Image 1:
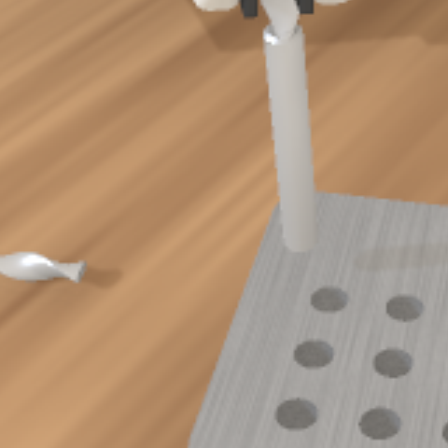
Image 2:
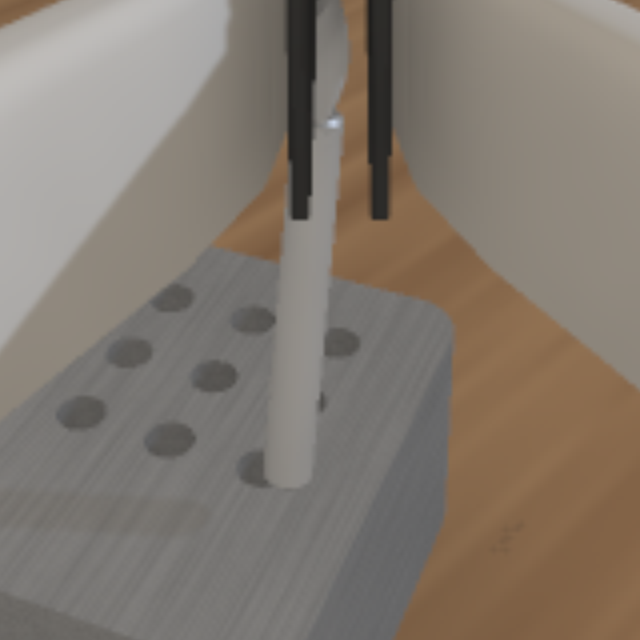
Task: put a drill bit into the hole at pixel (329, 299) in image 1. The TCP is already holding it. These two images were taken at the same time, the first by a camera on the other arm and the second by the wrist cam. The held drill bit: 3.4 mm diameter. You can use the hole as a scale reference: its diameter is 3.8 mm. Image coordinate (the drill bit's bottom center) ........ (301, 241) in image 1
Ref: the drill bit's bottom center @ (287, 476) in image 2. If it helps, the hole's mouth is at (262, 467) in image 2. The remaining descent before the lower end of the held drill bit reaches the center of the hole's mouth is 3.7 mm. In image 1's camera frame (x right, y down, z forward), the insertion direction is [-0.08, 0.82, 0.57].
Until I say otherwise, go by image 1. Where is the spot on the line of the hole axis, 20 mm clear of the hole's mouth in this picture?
(329, 137)
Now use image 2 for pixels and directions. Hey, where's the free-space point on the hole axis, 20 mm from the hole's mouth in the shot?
(264, 229)
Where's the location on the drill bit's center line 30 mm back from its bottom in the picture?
(322, 69)
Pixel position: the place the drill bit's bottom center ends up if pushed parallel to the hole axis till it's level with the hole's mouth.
(286, 519)
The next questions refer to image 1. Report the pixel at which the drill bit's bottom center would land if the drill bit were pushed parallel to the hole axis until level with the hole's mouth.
(301, 269)
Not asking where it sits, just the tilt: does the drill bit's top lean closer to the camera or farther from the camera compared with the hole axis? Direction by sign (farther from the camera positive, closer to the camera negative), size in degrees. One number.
-6
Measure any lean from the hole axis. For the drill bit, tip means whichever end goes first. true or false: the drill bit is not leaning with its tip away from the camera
false
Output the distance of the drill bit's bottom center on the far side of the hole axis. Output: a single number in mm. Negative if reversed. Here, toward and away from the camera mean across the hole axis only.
+4.5
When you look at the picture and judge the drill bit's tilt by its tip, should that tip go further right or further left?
The tip should go further left.
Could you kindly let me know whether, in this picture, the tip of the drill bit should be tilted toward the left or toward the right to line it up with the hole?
The tip should be tilted toward the left.
